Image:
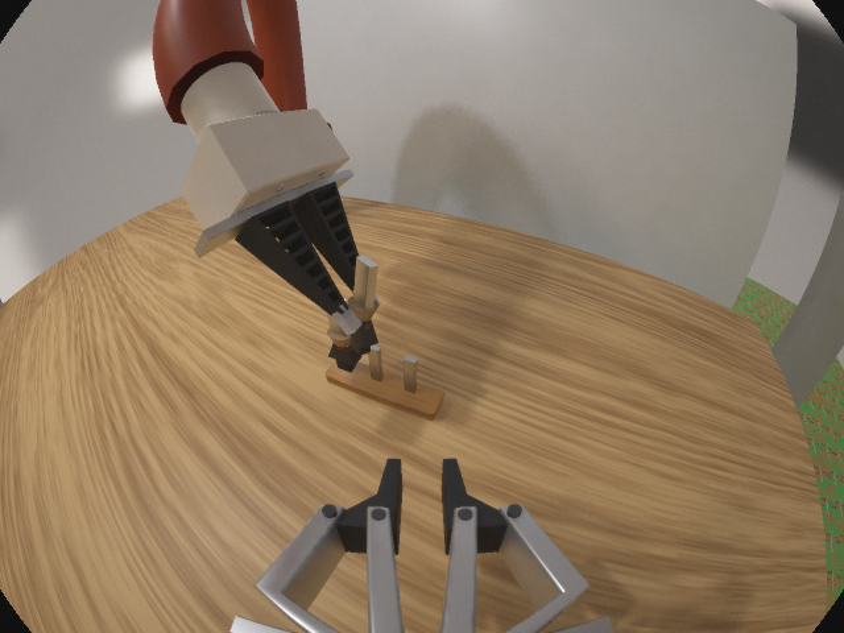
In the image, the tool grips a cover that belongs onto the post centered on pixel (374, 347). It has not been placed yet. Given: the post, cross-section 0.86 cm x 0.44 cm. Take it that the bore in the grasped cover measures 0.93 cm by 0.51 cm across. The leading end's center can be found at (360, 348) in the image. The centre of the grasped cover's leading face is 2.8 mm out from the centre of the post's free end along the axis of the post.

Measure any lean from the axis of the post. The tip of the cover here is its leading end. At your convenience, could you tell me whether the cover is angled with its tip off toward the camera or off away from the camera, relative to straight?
Toward

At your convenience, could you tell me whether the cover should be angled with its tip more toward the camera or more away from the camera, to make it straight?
Away

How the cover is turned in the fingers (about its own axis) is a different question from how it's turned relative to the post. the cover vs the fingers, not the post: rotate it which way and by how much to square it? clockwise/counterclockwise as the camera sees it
counterclockwise, 26.9°

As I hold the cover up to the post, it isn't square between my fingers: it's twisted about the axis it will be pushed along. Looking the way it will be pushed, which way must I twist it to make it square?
Counterclockwise

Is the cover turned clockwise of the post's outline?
Yes.

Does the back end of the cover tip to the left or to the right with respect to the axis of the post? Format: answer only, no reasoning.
Right

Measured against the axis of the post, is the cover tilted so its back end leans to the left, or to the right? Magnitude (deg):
8.7° right

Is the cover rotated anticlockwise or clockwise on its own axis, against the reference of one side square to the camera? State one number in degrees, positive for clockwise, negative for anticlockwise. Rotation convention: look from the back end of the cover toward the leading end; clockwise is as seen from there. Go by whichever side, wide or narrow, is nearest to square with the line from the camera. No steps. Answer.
-34.8

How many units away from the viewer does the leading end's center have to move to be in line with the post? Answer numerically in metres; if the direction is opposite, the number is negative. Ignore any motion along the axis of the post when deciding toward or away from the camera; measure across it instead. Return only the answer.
0.003

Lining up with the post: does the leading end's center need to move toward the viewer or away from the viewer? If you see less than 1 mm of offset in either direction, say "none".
Away
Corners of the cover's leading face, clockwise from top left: (349, 345), (360, 341), (370, 352), (359, 356)
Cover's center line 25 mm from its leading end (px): (362, 317)
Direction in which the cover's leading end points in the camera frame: [-0.17, 0.82, 0.54]
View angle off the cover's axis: 49.7°
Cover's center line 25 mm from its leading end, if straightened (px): (356, 318)
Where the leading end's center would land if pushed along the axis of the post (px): (360, 351)
